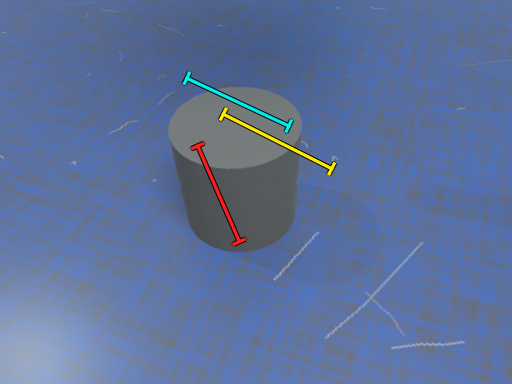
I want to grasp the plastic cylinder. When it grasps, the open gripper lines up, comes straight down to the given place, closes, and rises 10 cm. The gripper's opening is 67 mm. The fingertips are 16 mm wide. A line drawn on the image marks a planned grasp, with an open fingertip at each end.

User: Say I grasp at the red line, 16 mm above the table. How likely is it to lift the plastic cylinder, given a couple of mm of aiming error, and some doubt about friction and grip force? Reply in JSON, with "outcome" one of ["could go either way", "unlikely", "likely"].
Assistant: {"outcome": "likely"}
